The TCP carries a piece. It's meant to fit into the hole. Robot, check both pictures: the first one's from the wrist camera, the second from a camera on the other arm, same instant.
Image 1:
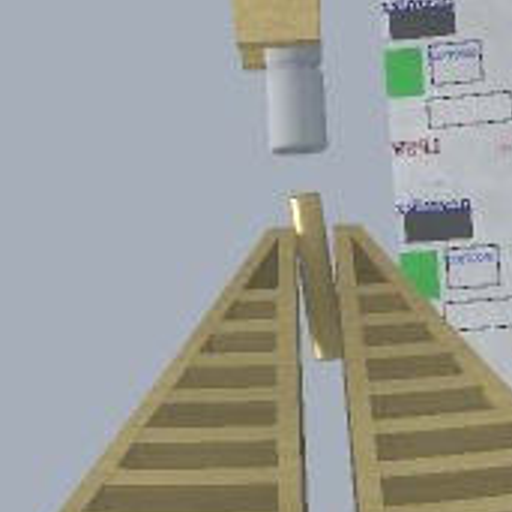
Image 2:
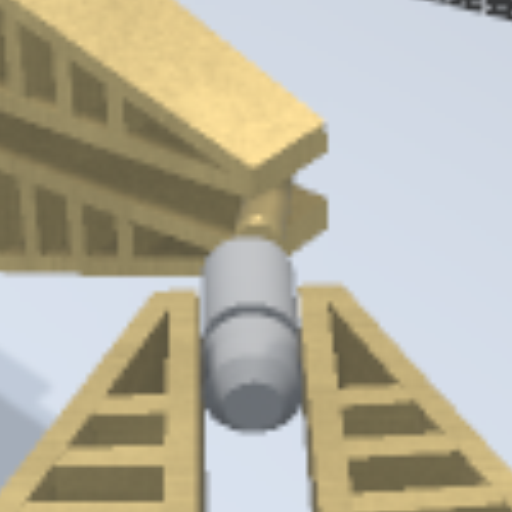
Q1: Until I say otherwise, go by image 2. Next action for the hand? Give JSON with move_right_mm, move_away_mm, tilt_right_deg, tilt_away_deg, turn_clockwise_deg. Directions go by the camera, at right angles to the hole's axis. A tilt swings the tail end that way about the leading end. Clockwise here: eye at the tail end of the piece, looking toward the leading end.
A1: {"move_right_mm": -1.2, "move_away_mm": -0.4, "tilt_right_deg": -7, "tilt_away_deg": -5, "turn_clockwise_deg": 0}
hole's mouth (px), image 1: [298, 150]
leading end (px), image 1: [303, 193]
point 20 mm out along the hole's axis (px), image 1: [305, 268]
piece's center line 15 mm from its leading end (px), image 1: [317, 281]
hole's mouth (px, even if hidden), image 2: [247, 272]
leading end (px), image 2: [257, 240]
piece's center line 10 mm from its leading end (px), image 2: [266, 201]
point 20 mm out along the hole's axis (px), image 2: [244, 180]
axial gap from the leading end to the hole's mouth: 7.2 mm
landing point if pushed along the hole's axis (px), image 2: [259, 275]
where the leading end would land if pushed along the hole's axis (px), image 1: [301, 151]
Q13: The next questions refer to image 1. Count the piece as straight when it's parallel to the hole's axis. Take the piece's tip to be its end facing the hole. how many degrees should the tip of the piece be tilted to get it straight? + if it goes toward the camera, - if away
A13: -7°
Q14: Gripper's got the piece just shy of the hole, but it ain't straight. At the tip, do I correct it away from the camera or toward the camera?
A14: Away
